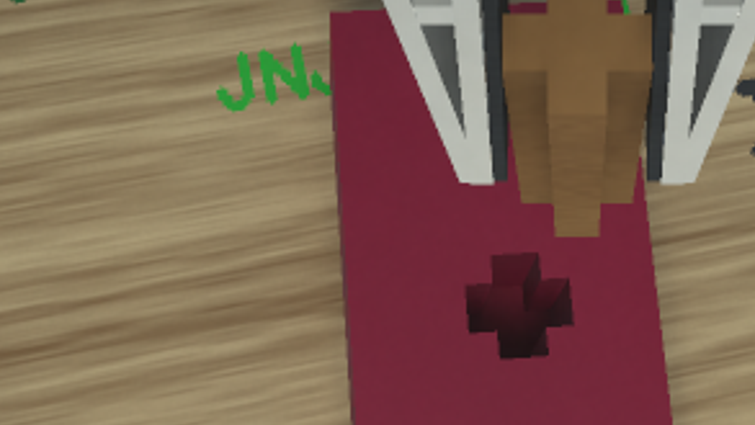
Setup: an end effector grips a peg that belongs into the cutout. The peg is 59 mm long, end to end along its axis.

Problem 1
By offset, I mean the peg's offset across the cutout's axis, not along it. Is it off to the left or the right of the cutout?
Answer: right
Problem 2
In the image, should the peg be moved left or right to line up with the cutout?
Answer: Left
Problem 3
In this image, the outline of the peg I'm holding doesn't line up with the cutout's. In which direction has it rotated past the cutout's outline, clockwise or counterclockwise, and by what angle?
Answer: Clockwise, 6°.
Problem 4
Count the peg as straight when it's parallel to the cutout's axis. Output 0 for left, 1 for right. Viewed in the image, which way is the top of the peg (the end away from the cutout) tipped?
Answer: 0
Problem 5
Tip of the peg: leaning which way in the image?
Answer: Right
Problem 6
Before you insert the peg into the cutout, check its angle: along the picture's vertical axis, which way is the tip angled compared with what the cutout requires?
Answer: Up
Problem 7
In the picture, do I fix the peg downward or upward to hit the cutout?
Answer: Fix it downward in the picture.
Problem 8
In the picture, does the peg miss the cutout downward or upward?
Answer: It misses upward in the picture.
